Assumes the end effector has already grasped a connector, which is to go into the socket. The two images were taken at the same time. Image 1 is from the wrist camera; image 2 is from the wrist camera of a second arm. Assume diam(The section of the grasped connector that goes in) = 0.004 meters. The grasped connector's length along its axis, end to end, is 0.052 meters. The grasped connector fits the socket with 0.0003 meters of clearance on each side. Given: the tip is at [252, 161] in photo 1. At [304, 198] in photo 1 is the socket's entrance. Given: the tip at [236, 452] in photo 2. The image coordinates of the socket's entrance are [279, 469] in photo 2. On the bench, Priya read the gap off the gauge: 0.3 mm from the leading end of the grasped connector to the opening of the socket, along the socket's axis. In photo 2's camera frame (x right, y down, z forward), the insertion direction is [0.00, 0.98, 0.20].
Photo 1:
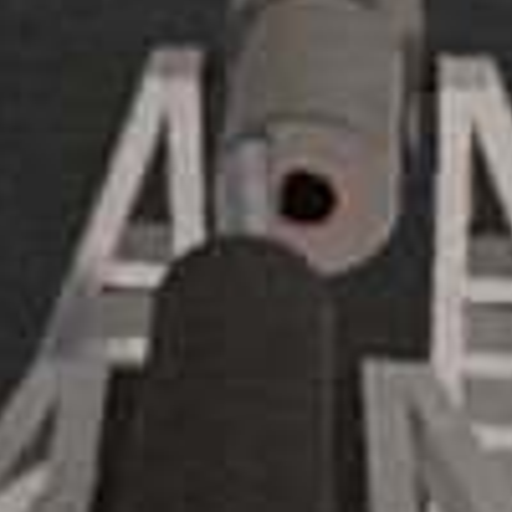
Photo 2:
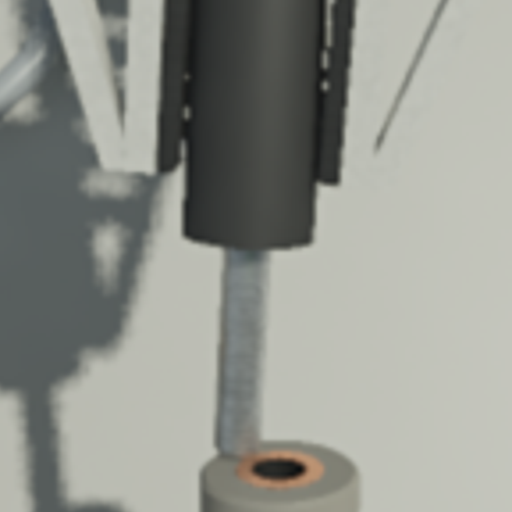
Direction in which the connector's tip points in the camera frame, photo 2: [-0.06, 0.99, 0.16]
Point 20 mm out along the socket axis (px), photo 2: [278, 225]
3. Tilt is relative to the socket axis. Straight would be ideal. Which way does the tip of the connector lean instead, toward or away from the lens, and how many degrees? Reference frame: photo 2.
Toward the lens, 3°
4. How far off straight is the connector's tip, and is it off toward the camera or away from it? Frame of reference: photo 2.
3°, toward the camera
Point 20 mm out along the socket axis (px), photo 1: [281, 389]
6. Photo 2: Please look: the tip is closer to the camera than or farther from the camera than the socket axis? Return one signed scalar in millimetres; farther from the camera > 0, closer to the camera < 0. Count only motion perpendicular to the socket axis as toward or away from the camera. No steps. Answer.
3.0
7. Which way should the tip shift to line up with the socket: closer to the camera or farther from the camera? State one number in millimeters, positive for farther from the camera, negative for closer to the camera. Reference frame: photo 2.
-3.0
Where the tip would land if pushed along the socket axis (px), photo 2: [236, 455]
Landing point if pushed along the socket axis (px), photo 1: [253, 159]
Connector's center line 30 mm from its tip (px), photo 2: [255, 87]
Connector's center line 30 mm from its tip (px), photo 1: [232, 447]
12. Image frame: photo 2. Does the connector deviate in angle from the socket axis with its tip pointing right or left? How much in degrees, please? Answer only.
Left, 4°
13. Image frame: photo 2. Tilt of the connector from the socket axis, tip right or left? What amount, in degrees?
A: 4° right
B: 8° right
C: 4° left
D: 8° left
C
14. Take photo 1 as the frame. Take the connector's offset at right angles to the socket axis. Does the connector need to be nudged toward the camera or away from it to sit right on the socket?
Away from it
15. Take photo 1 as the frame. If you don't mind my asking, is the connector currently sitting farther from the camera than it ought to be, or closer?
closer
